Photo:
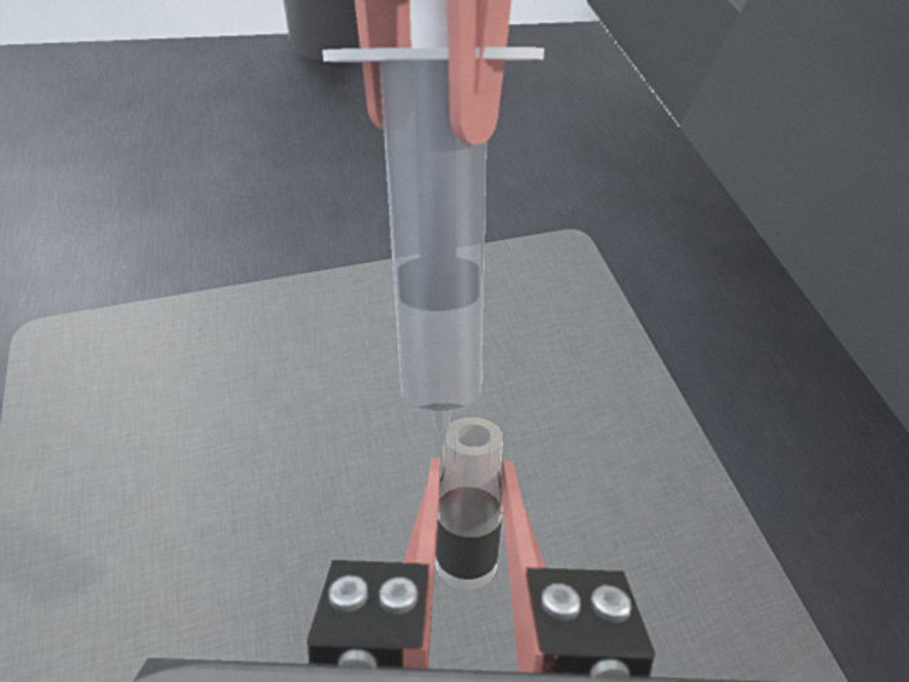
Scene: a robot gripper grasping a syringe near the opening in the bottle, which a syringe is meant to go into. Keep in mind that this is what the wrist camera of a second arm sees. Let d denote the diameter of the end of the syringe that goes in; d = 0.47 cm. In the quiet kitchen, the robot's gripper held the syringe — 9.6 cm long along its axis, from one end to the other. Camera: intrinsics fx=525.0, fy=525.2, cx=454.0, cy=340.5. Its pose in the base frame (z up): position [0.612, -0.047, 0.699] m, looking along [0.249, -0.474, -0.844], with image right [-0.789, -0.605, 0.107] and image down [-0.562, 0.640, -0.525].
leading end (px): [442, 428]
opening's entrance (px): [473, 435]
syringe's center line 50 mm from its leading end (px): [437, 226]
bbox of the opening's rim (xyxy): [455, 424, 491, 447]
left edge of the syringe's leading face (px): [434, 428]
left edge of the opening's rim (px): [455, 434]
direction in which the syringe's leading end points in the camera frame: [0.01, 0.89, 0.46]
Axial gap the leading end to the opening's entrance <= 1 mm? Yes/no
yes
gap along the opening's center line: 0 mm
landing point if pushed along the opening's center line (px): [442, 429]
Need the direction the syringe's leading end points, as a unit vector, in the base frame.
[-0.39, 0.35, -0.85]
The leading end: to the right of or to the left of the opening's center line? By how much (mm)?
left, 8 mm
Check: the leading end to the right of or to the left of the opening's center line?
left
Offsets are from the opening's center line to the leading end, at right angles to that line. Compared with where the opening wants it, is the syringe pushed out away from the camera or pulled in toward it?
Pushed out
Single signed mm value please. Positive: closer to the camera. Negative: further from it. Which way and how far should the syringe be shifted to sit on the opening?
2
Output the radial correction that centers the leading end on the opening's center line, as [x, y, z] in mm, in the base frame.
[-7.1, -3.0, 1.7]
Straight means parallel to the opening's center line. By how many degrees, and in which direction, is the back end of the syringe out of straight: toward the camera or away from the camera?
2°, away from the camera
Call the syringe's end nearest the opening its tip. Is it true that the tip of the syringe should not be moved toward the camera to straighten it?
Yes
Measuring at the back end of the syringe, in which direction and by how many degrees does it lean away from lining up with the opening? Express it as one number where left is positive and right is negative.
+2°
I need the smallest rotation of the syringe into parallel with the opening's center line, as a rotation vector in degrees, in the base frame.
[0, -2, -1]
